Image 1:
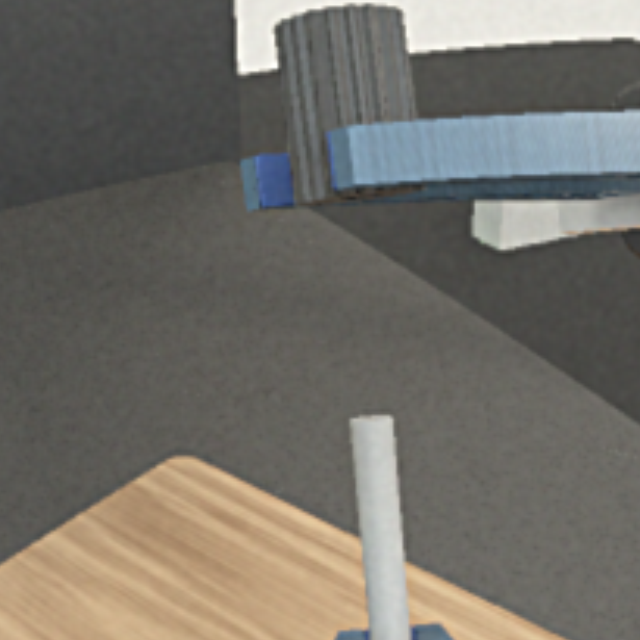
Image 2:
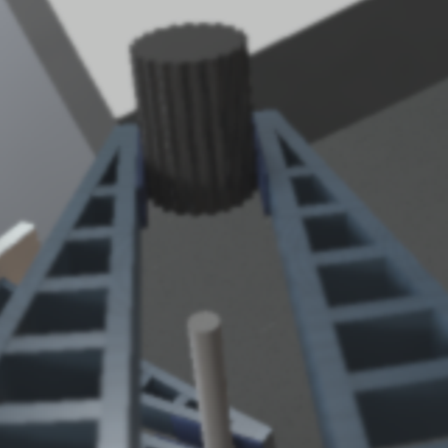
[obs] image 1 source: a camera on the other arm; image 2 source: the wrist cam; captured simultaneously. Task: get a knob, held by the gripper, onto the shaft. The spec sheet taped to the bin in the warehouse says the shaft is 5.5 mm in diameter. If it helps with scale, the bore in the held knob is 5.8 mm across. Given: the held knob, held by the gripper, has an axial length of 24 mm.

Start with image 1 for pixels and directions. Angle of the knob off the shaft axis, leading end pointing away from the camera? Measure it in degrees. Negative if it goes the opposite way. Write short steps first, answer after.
Leading end at (360, 197)
20 mm back along its center line: (341, 48)
If it were straight, that would be at (348, 48)
The difference has a component of 1.1 px nearer to the camera
At about 1.76 px/mm, that's 1.1 / 1.76 = 0.6 mm
Its tail end leans asin(0.6 / 20) = 2° that way, so its leading end points further from the camera
=> 2
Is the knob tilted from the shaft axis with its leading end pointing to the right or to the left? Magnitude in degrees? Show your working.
Leading end at (360, 197)
20 mm back along its center line: (341, 48)
If it were straight, that would be at (348, 48)
The difference has a component of 6.3 px to the left
At about 7.73 px/mm, that's 6.3 / 7.73 = 0.8 mm
Its tail end leans asin(0.8 / 20) = 2° that way, so its leading end points to the right
=> right, 2°
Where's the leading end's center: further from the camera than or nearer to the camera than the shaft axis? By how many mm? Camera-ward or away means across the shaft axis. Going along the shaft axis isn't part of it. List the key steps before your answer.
Image 1: leading end at (360, 197), shaft at (371, 418)
Image 2: leading end at (203, 188), shaft at (203, 321)
Let g be the gap along the axis, d the offset away from image 1's camera, and s the offset to the right in image 1
s ≈ 1.0 mm
In image 1 it looks 28.9 mm out along the axis: 0.99 g + 0.12 d = 28.9
In image 2 it looks 2.2 mm across the axis (right is positive): 0.81 d - 0.59 s = 2.2
Solving: g = 28.8 mm, d = 3.4 mm
=> further, 3.4 mm
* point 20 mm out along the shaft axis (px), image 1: (358, 262)
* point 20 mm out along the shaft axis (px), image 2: (192, 226)
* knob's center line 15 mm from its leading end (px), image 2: (193, 98)
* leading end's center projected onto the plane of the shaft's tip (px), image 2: (217, 330)
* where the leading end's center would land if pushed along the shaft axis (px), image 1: (378, 414)
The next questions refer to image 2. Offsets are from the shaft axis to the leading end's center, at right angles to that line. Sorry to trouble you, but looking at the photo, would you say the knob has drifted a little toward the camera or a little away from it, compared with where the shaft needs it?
toward
